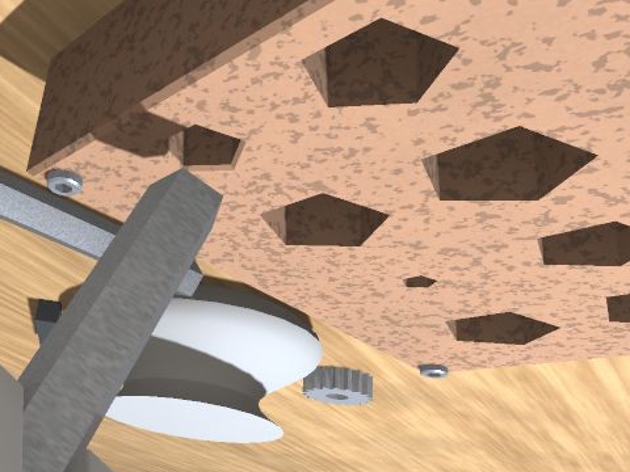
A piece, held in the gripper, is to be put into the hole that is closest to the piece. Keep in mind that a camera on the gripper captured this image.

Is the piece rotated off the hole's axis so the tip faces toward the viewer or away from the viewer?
away
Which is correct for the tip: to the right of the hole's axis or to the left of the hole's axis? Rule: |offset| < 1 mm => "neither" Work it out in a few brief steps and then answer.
Tip at (186, 199), hole at (201, 151)
Gap along the axis ≈ 9.5 mm
Pushed straight in, it lands at (193, 148)
Its miss has a component of 8.7 px to the left
Scale that way ≈ 6.36 px/mm
Offset = 8.7 / 6.36 = 1.4 mm
Answer: left
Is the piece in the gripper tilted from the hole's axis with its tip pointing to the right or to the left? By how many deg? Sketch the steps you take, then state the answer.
Tip at (186, 199)
30 mm back along its center line: (99, 340)
If it were straight, that would be at (163, 386)
The difference has a component of 66.5 px to the left
At about 7.38 px/mm, that's 66.5 / 7.38 = 9.0 mm
Its tail end leans asin(9.0 / 30) = 17° that way, so its tip points to the right
Answer: 17 degrees right
